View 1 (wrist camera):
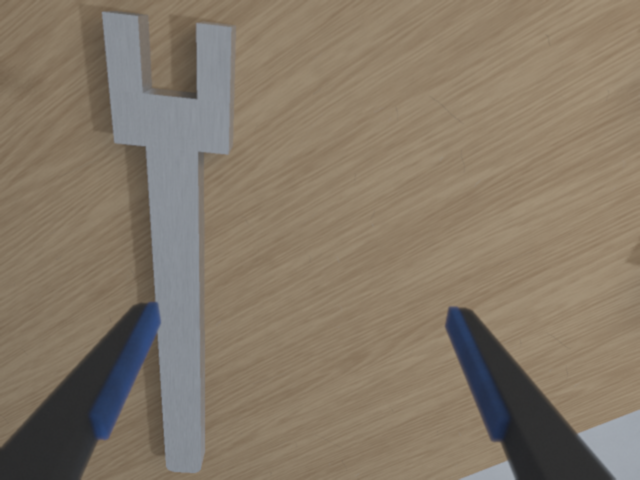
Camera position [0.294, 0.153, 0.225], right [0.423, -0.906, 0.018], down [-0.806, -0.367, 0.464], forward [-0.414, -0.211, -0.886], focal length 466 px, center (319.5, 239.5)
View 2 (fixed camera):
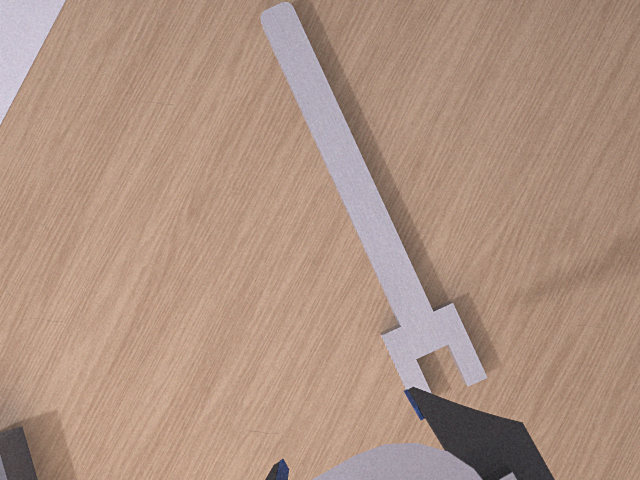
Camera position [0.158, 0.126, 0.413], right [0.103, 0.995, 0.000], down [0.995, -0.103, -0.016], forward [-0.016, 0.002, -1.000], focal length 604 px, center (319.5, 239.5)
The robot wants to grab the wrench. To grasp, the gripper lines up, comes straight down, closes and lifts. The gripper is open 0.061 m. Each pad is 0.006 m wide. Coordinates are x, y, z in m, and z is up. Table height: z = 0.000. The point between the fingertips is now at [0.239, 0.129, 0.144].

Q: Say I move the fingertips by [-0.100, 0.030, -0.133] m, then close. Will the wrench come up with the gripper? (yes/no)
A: yes

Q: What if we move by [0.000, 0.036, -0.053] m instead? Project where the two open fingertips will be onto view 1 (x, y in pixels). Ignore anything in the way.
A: [91, 163] and [298, 168]

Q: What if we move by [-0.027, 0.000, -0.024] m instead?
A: [157, 331] and [373, 334]
